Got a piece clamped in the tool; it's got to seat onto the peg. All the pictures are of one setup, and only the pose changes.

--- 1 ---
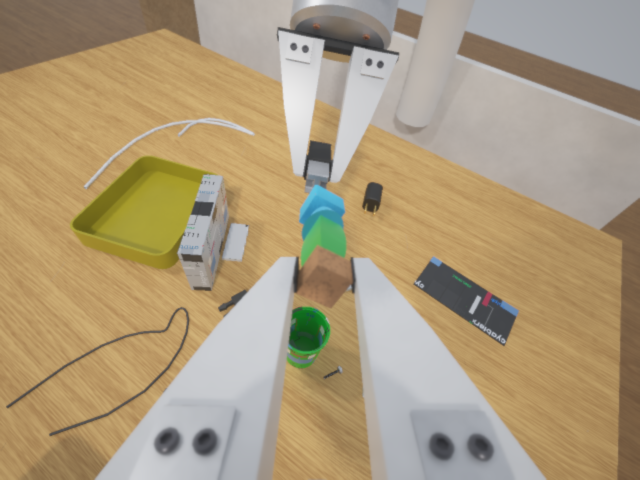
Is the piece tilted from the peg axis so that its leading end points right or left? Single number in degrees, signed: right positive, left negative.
-2

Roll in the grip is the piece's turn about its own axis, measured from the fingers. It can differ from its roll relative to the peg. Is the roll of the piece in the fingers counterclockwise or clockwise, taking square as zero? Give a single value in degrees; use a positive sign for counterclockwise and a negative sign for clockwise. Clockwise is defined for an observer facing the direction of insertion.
-31

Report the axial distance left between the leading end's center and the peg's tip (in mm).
25.2 mm

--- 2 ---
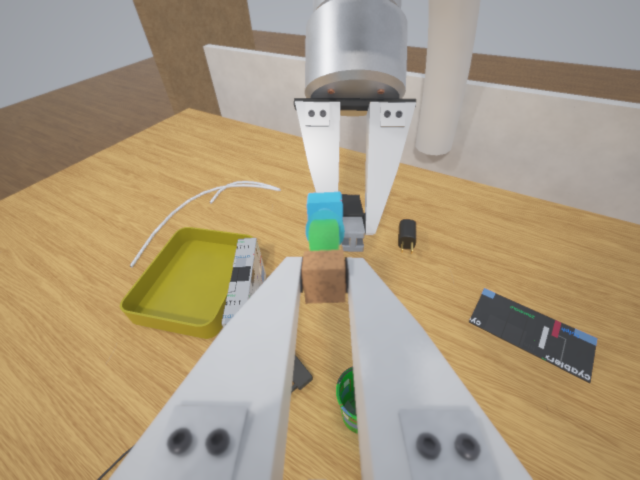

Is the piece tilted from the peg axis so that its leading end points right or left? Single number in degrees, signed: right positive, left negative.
-1

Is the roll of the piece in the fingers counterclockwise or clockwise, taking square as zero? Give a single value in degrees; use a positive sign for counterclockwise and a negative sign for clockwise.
+4

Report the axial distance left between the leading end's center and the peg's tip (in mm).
3.1 mm

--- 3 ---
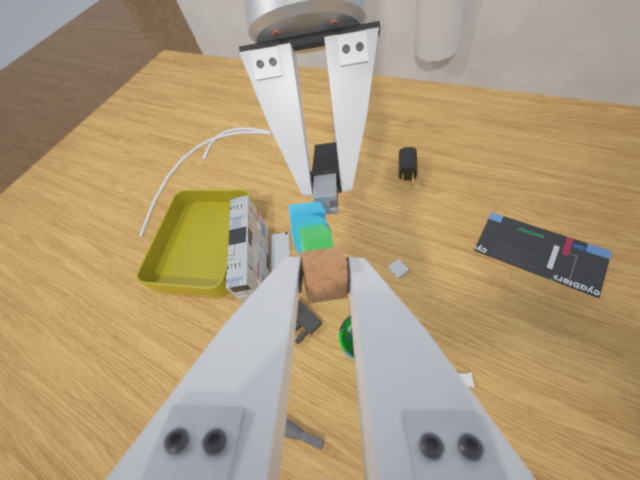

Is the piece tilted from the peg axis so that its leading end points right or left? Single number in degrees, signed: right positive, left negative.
-9

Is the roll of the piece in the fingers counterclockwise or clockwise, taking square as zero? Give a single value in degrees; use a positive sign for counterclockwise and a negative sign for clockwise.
+4

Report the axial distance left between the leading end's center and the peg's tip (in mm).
4.7 mm

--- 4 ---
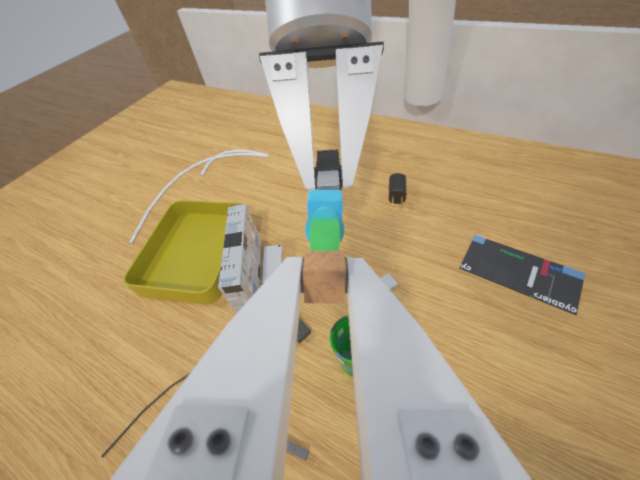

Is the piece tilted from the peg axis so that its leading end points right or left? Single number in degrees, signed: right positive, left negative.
0

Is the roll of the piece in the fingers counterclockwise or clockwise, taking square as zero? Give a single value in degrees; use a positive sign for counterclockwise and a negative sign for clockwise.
0

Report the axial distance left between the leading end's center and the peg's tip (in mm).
19.9 mm

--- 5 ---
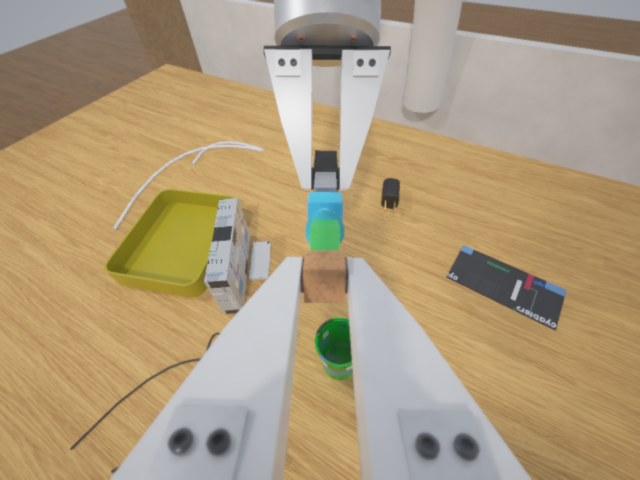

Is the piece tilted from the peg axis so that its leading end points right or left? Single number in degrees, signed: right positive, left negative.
0

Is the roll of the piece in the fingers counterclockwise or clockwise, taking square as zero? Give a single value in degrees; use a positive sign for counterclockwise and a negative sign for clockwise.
0

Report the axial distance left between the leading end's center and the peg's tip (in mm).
16.4 mm

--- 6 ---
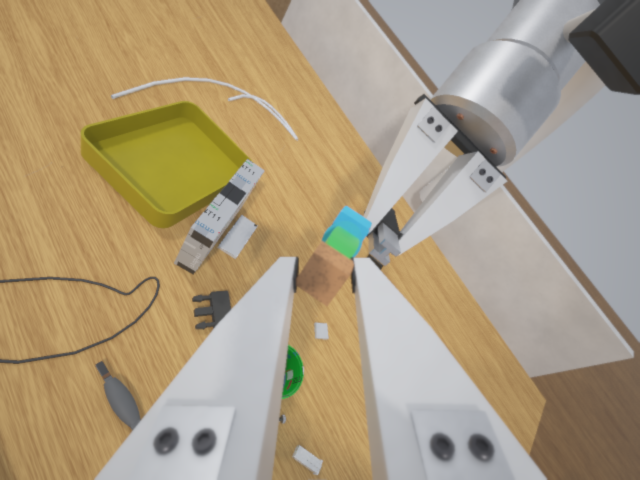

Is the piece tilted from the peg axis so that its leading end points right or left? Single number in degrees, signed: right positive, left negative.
+7

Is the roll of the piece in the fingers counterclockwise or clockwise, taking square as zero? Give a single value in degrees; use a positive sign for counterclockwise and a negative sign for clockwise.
-30

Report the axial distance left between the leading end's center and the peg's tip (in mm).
2.0 mm

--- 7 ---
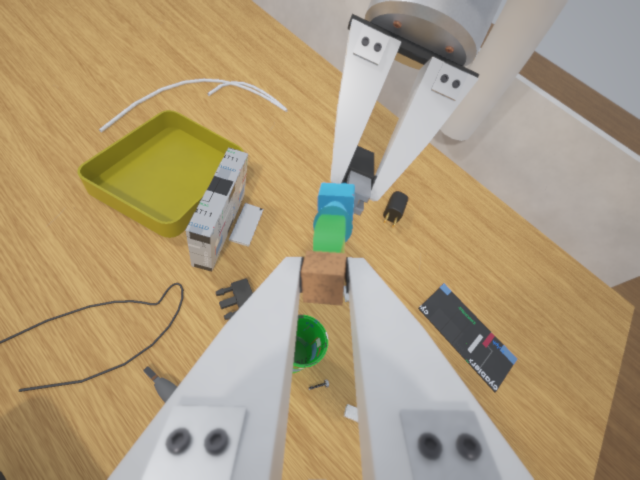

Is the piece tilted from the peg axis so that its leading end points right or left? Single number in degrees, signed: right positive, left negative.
-1

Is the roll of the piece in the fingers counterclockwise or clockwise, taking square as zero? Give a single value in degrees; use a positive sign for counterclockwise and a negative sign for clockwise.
+1

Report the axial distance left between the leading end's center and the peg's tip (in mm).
0.8 mm

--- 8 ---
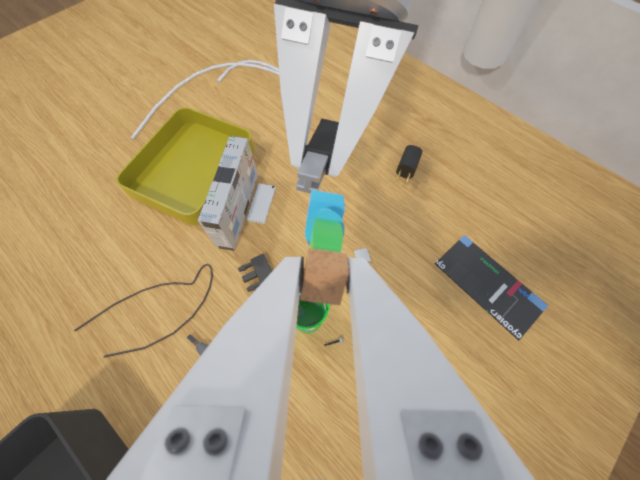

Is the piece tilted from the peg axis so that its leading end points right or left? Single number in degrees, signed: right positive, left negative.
-7

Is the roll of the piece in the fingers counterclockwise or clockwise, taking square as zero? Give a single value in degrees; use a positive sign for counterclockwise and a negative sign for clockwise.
-9

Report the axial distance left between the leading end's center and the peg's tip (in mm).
16.5 mm
